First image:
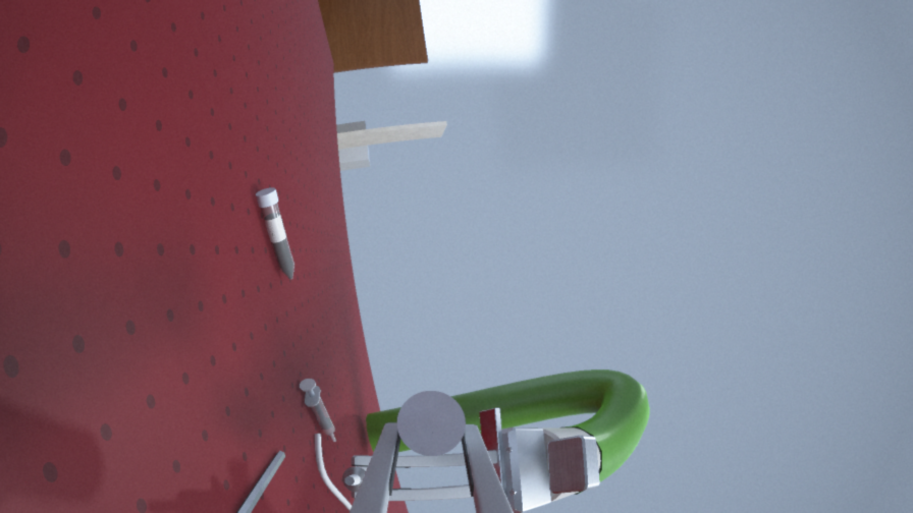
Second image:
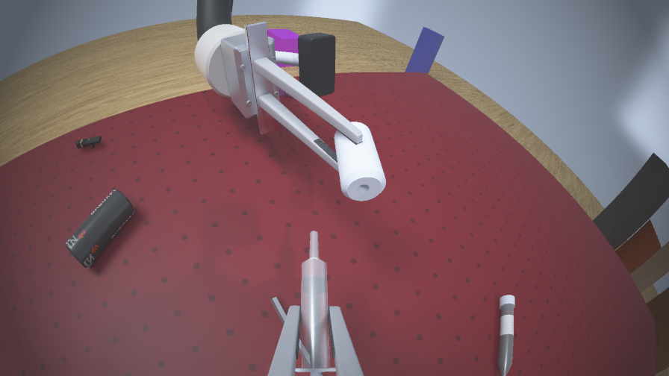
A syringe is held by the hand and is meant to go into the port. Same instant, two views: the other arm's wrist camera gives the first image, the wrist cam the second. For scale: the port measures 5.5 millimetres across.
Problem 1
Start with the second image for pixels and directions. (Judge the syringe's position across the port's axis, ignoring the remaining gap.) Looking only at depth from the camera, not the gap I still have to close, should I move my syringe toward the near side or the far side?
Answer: Toward the near side.

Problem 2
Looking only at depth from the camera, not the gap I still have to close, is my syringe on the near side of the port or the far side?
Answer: It's on the far side.

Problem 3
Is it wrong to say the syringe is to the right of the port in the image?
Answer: Yes

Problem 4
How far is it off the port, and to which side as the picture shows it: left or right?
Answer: 27.2 mm to the left

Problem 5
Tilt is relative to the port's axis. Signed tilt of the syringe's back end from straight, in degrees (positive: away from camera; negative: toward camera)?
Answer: +3°

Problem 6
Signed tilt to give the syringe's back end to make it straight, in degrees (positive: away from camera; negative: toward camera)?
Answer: -3°

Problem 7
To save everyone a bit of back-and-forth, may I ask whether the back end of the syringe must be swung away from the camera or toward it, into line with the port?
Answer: Toward

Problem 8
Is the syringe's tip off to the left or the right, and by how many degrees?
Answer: The right, 3°

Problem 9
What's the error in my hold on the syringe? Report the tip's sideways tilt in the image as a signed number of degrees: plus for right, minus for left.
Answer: 3°

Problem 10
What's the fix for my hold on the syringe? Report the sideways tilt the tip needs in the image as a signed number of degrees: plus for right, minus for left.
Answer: -3°
